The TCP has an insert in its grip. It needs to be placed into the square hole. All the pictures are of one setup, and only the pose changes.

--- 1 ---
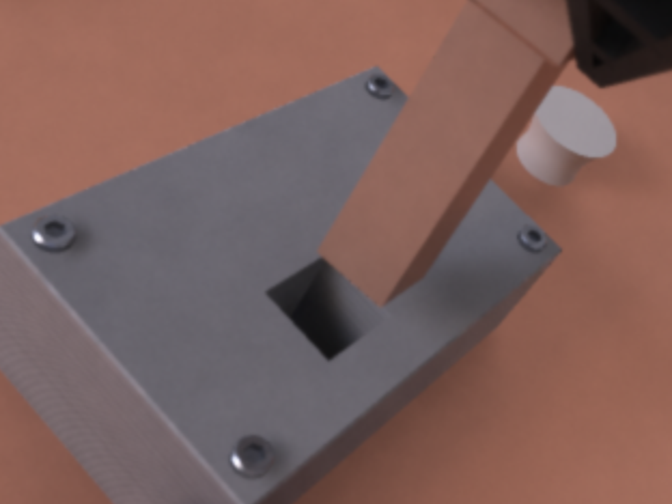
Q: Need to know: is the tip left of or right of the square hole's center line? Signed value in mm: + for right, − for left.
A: +2.3
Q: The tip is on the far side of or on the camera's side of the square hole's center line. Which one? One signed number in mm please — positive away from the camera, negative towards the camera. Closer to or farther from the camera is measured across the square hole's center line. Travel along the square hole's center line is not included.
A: +2.4
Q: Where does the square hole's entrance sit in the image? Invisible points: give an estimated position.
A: (329, 304)
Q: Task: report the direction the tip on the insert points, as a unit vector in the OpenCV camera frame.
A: [-0.52, 0.75, 0.42]

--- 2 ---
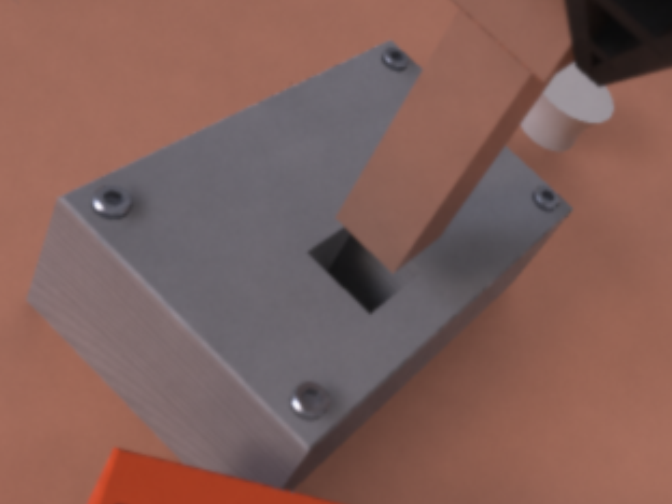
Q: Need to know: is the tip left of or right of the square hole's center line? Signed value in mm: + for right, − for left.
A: 0.0
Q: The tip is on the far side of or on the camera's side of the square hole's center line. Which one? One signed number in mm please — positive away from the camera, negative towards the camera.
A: 0.0
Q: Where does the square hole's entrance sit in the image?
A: (366, 262)
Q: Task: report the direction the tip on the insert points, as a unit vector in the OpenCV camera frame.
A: [-0.48, 0.64, 0.60]
